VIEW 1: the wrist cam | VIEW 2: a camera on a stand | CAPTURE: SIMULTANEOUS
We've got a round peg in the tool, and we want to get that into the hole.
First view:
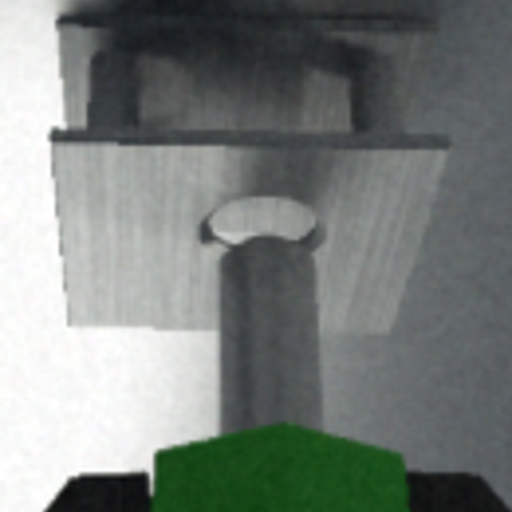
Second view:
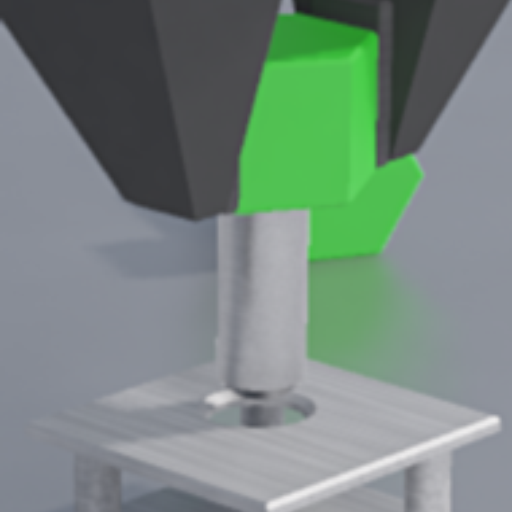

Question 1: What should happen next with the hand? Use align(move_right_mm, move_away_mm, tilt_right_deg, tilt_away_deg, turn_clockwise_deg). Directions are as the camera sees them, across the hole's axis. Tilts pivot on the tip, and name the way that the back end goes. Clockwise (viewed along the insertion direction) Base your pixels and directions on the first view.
align(-0.3, -0.2, 0, 0, 0)
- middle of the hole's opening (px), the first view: [262, 232]
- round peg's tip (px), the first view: [266, 251]
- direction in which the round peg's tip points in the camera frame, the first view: [0.00, -0.85, 0.53]
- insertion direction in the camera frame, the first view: [0.00, -0.85, 0.53]
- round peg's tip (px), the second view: [261, 390]
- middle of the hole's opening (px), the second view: [257, 407]
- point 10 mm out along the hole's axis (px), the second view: [258, 320]
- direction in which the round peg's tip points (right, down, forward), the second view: [-0.05, 0.97, 0.24]
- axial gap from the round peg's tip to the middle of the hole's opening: 2 mm
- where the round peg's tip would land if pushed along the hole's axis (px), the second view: [260, 407]
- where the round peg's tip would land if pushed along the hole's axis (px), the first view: [265, 233]
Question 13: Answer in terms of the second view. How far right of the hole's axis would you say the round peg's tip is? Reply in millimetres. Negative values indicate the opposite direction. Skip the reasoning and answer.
0
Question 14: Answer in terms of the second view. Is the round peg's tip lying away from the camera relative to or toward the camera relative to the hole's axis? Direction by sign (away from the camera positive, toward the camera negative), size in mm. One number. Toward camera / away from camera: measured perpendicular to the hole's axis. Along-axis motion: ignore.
0
